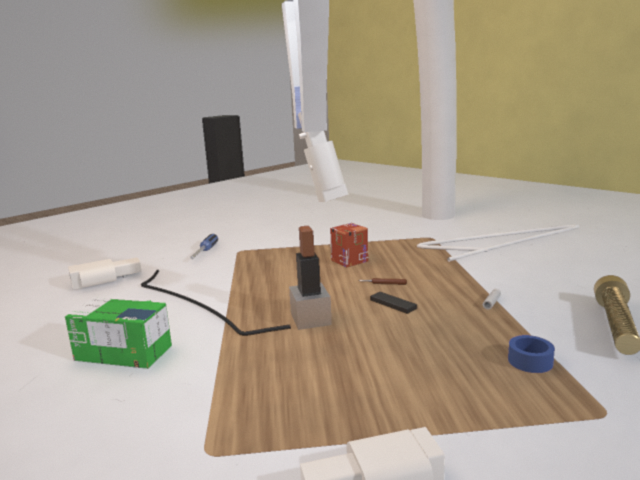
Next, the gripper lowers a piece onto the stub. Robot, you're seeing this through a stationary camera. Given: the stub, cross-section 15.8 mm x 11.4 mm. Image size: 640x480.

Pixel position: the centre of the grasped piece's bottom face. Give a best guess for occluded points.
(333, 198)

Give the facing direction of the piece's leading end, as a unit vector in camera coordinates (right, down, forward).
[0.29, 0.95, 0.14]

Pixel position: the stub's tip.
(305, 227)

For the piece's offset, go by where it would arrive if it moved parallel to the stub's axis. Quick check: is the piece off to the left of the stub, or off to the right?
It's off to the right.

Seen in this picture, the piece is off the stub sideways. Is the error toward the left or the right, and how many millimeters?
Toward the right, 27 mm

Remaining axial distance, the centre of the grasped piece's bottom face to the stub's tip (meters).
0.031 m

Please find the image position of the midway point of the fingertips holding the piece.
(310, 128)

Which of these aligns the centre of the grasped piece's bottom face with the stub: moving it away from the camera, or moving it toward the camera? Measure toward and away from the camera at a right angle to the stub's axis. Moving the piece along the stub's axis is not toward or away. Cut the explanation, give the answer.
away

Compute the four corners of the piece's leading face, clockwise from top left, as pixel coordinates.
(318, 201), (341, 194), (348, 194), (325, 202)

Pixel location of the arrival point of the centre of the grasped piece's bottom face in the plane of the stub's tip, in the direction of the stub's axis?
(334, 230)

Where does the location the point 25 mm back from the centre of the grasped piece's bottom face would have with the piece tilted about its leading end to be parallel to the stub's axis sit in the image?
(332, 171)

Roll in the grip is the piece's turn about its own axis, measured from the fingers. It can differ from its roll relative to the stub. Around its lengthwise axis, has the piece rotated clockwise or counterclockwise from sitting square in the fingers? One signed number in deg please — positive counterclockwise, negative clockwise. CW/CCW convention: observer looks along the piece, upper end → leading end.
2

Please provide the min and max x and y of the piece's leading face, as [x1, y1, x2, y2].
[318, 194, 348, 202]

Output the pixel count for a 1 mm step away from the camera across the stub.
0.3

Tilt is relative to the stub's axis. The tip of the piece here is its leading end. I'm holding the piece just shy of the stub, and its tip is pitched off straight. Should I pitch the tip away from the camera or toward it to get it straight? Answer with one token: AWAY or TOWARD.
AWAY

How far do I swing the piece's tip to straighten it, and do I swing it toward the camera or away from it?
9°, away from the camera

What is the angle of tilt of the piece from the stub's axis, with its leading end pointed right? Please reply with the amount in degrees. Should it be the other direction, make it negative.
14

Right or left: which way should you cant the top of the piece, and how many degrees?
Right, 14 degrees
